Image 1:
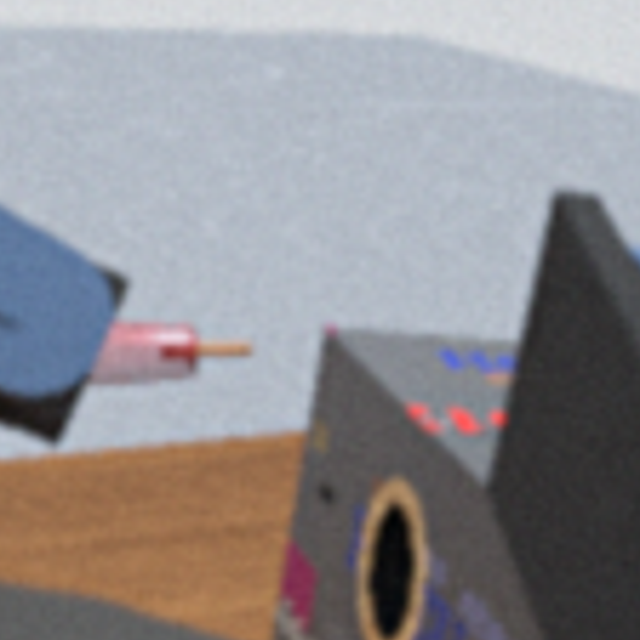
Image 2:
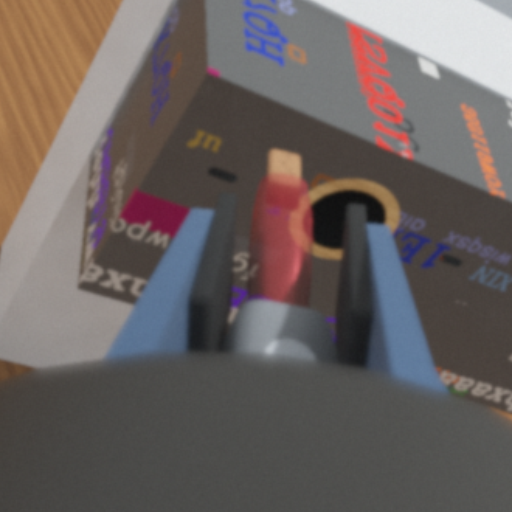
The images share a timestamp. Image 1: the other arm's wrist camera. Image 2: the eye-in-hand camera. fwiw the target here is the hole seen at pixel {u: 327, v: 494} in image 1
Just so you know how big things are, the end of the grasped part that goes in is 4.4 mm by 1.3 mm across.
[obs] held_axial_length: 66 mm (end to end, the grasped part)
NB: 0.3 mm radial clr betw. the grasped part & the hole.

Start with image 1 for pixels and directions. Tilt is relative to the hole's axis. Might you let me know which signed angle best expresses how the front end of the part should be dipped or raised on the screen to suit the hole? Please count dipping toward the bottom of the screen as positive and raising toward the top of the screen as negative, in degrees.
+6°
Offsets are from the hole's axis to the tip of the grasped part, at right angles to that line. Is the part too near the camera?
Yes
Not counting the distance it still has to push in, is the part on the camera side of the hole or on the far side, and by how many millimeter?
On the camera side, 5.5 mm.
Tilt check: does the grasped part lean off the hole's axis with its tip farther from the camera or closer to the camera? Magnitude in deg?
Closer, 5 degrees
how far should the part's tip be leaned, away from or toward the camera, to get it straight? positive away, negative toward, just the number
+5°
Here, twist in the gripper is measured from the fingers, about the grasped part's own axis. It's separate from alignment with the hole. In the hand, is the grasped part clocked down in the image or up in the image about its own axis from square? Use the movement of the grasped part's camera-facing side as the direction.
Down
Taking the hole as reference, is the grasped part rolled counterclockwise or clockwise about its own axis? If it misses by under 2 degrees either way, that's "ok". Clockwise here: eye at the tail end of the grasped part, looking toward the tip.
Counterclockwise
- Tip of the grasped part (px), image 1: x=248, y=349
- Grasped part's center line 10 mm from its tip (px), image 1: x=152, y=352
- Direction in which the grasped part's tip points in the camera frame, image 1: [1.00, -0.03, 0.06]
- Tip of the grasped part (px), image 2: x=284, y=155
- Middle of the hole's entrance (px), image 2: x=222, y=175
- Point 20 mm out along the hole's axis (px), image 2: x=227, y=271
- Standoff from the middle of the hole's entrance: 11.3 mm
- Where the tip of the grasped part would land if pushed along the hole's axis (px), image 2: x=278, y=103
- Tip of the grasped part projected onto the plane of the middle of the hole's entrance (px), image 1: x=353, y=357
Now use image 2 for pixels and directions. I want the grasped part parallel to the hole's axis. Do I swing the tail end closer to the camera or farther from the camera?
Closer
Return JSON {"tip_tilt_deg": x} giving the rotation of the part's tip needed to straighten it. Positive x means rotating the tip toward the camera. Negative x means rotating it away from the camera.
{"tip_tilt_deg": -5}
